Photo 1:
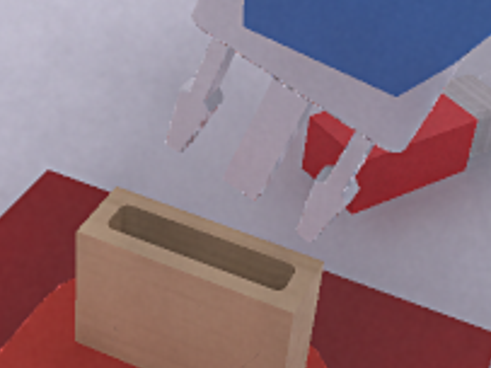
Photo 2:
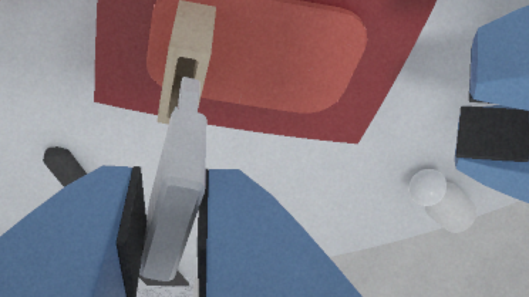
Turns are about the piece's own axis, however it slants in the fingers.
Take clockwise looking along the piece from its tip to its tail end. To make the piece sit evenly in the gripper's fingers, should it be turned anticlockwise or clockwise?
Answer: clockwise
